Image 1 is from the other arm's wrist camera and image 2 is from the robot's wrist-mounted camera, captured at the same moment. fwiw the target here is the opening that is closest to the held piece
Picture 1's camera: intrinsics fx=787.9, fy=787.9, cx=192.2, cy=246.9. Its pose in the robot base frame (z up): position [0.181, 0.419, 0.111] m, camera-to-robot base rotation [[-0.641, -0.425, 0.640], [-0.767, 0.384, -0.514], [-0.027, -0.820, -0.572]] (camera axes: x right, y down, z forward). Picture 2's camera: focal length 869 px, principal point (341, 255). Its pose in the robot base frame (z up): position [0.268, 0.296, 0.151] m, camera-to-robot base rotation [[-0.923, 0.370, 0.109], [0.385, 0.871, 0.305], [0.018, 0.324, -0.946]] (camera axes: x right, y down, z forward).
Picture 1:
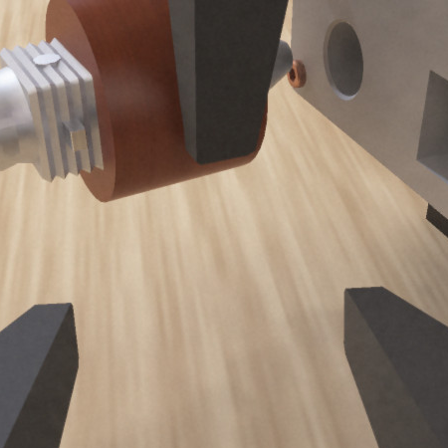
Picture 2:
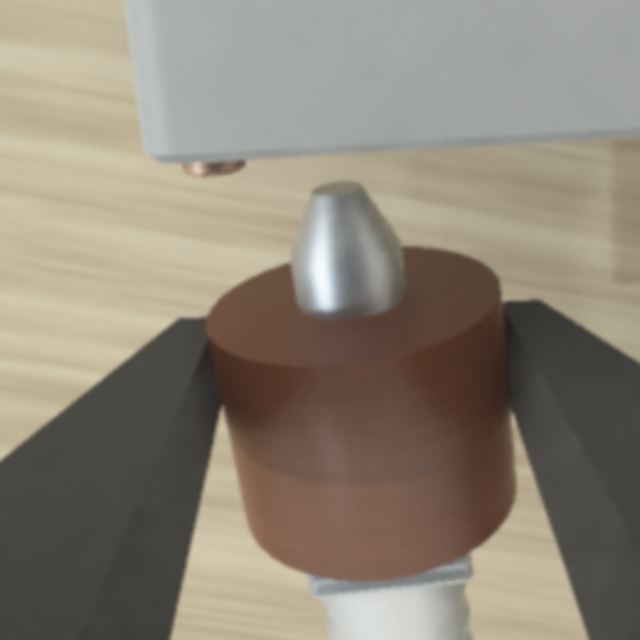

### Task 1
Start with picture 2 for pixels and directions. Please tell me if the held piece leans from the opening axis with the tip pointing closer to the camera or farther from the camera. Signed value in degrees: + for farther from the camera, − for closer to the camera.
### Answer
-0.7

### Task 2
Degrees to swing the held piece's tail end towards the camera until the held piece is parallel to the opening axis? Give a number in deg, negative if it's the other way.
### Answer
0.7

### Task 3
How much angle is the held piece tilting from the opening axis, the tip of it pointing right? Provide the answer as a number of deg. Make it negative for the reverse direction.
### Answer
-4.6

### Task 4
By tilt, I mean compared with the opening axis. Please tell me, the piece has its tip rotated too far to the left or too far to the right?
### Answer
Too far to the left.
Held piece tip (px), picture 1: (284, 56)
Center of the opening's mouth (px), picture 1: (342, 60)
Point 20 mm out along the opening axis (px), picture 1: (239, 78)
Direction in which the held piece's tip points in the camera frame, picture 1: [0.91, -0.27, 0.33]
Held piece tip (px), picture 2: (336, 188)
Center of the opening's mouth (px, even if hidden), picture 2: (380, 105)
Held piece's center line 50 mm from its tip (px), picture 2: (389, 555)
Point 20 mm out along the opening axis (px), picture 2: (387, 278)
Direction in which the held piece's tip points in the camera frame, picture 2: [-0.14, -0.93, -0.33]
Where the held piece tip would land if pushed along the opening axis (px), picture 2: (331, 109)
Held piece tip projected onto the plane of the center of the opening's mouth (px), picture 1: (328, 49)

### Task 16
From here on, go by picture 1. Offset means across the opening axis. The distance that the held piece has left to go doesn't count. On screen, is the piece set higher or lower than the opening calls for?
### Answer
higher
